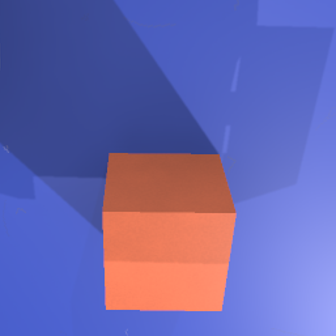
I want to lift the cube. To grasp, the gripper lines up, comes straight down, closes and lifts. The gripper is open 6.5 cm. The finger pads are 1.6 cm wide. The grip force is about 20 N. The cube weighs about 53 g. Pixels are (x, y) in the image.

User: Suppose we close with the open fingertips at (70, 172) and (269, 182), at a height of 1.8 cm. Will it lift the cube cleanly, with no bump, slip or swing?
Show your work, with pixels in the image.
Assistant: Way in: clear.
The fingers overlap it by 2.1 cm from their tips.
Width at the pads: 3.8 cm
Once gripped, the pads press on it head-on.
Weight: about 53 g
Center of mass: (163, 230), 1.8 cm horizontally from the middle of where it's gripped
The pads can hold that.
Answer: Yes
